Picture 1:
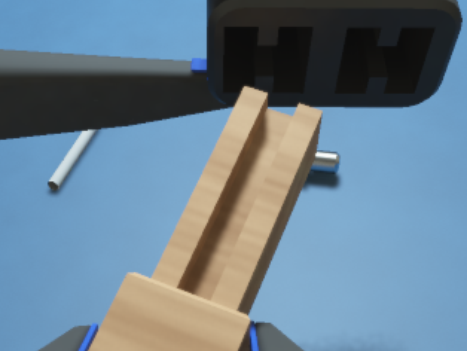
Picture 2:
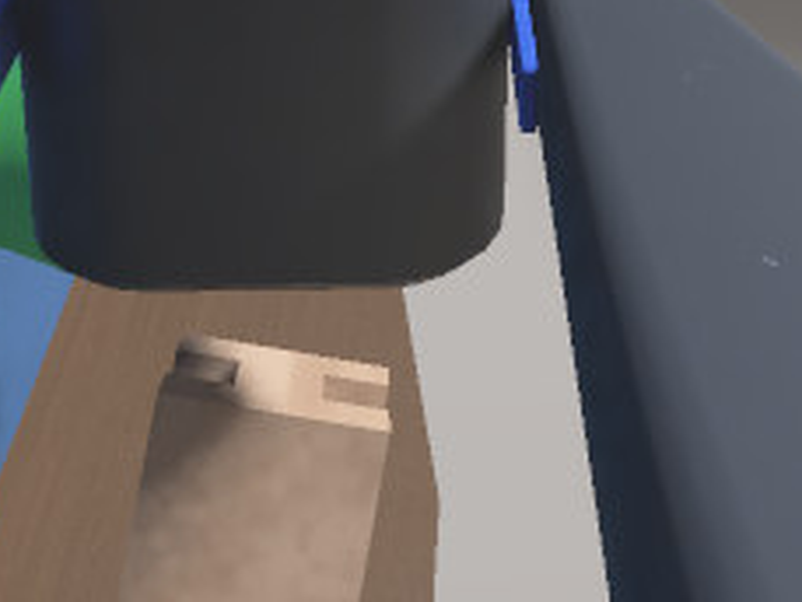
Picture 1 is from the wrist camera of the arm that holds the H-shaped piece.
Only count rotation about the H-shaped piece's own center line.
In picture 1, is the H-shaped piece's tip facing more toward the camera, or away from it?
away
